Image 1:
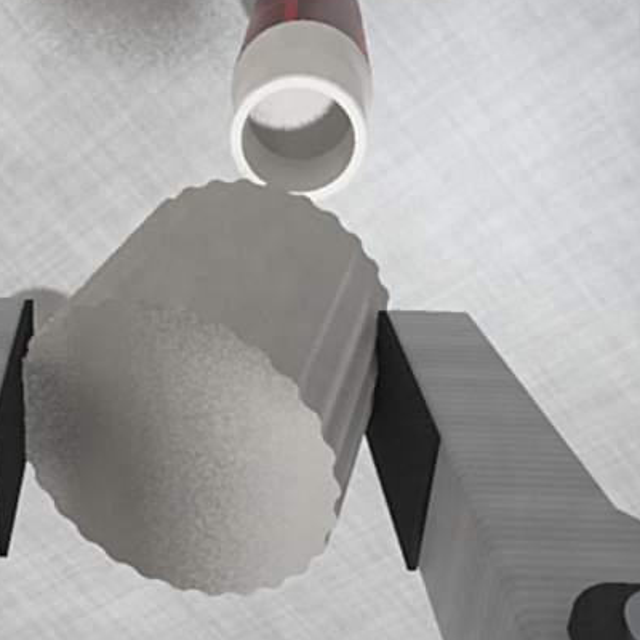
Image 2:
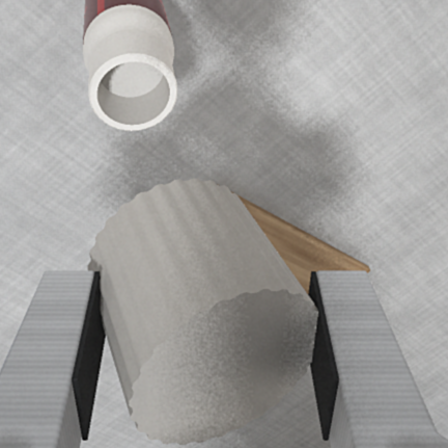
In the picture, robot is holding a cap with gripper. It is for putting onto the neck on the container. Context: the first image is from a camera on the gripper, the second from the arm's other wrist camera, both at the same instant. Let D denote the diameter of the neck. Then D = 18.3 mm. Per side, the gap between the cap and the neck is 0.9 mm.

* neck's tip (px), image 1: (297, 141)
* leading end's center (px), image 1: (252, 304)
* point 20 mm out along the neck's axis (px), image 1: (292, 206)
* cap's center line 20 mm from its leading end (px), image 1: (166, 450)
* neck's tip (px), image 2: (133, 94)
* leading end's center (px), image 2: (171, 248)
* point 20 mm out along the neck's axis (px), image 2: (140, 150)
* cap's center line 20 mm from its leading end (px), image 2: (229, 367)
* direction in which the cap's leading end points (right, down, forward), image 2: [-0.38, -0.44, 0.82]
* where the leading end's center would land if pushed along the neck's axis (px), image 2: (148, 97)
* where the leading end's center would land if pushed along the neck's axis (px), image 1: (275, 131)
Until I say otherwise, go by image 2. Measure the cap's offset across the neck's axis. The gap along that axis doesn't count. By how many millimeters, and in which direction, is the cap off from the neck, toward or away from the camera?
1.2 mm away from the camera
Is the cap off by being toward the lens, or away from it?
Away from the lens, 1.2 mm.
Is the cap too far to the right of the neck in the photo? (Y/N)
Y
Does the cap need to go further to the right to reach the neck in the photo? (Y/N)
N
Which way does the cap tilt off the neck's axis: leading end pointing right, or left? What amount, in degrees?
left, 13 degrees
